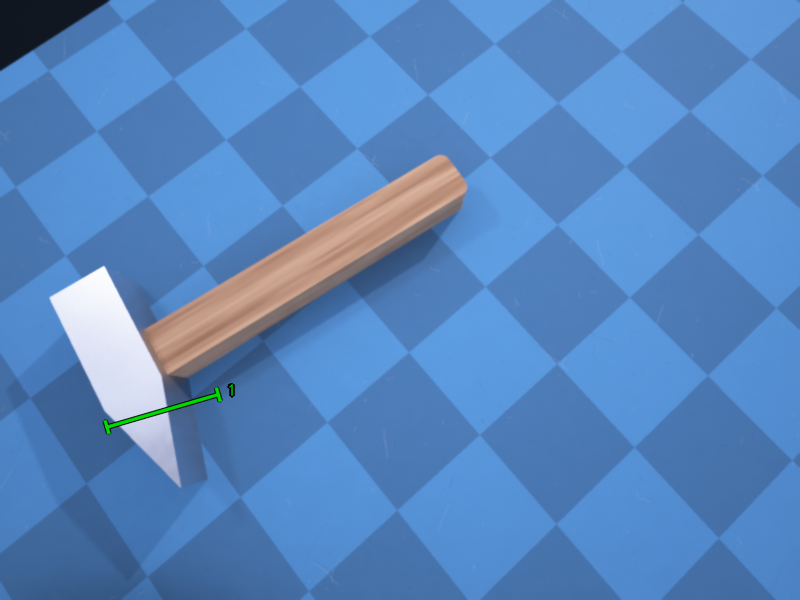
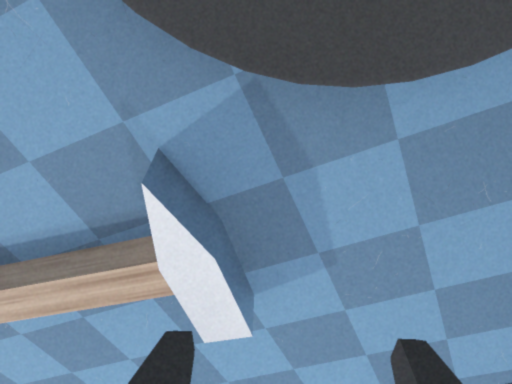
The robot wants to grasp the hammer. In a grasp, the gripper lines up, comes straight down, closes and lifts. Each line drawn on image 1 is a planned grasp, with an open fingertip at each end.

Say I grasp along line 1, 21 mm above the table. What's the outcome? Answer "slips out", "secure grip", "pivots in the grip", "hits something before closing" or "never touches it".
pivots in the grip
